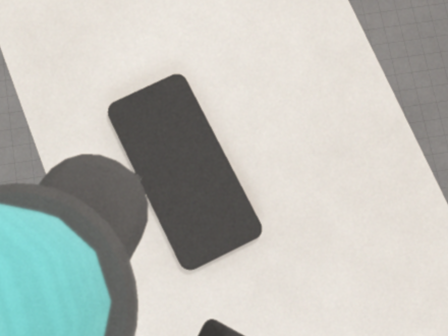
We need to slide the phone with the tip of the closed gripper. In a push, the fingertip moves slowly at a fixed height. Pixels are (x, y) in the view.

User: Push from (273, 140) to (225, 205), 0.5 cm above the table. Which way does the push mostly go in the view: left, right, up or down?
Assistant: down

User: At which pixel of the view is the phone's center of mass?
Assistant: (183, 169)

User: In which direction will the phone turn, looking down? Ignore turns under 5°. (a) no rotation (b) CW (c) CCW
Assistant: b
